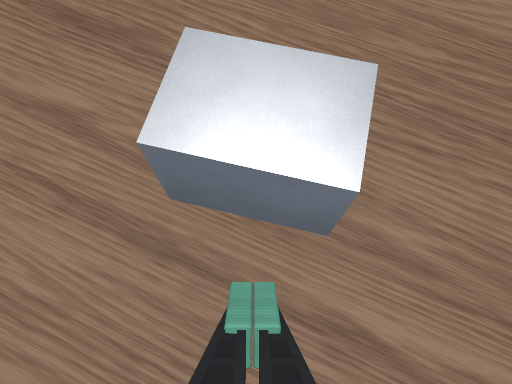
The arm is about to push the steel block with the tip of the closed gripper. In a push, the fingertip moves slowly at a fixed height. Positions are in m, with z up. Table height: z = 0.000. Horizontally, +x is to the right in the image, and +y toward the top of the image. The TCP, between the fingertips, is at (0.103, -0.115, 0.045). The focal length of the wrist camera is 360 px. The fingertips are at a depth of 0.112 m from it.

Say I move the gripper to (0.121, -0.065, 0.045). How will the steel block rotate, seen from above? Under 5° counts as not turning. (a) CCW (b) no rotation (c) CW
a
